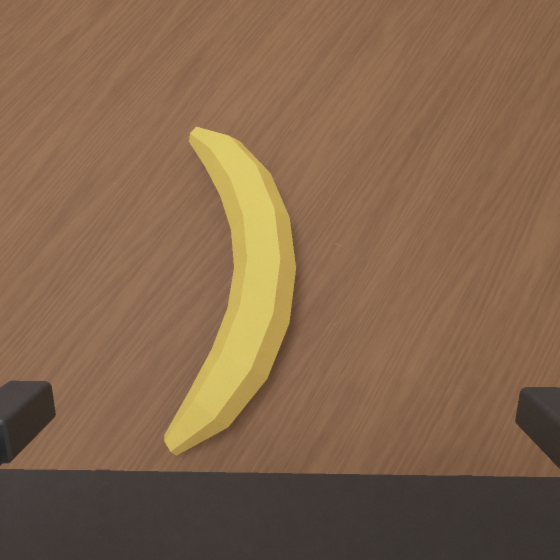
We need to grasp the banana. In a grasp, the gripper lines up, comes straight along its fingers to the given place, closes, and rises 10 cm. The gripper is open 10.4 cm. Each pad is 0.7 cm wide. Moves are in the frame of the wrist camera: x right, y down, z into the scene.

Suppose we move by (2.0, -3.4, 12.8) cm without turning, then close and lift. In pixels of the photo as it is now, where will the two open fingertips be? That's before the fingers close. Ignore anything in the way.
(222, 266) and (413, 268)

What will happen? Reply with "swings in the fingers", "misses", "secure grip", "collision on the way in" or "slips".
secure grip

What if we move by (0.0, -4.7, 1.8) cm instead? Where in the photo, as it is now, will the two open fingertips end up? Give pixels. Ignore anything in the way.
(92, 206) and (476, 209)

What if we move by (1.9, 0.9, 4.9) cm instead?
(188, 383) and (487, 387)

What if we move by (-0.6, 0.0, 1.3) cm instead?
(62, 384) and (464, 389)

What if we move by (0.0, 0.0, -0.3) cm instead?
(47, 403) and (524, 409)

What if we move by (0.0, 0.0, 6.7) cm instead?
(150, 348) and (415, 351)
